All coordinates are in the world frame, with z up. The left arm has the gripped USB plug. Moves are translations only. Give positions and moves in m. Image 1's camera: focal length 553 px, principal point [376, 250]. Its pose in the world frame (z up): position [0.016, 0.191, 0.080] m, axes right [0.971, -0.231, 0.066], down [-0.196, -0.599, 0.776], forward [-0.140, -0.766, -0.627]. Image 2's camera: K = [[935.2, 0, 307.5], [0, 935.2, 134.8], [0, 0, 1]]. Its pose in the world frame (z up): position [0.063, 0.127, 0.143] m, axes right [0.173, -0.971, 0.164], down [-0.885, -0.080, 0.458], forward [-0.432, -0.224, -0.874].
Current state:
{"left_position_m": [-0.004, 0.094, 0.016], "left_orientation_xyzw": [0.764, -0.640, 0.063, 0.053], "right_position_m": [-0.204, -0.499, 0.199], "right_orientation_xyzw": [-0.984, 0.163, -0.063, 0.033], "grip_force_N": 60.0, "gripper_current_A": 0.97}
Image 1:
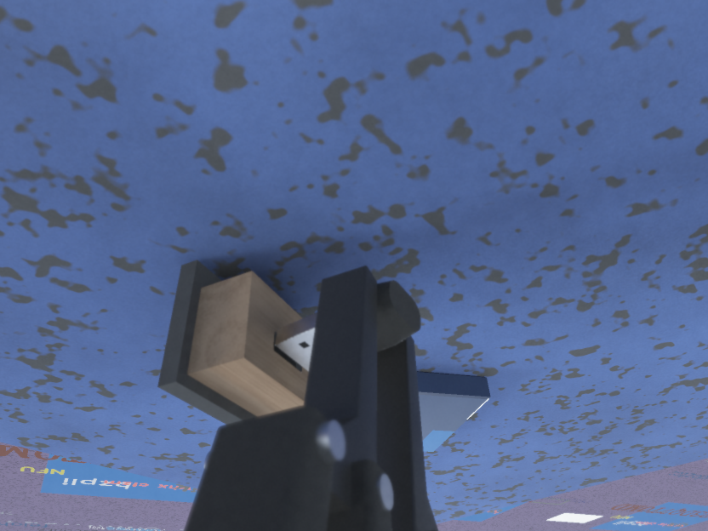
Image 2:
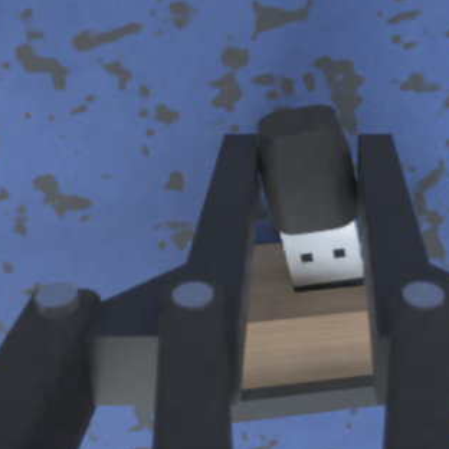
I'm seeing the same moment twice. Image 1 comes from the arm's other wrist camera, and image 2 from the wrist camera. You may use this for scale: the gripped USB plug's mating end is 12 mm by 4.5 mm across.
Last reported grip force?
60.0 N
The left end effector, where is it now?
[-0.004, 0.094, 0.016]
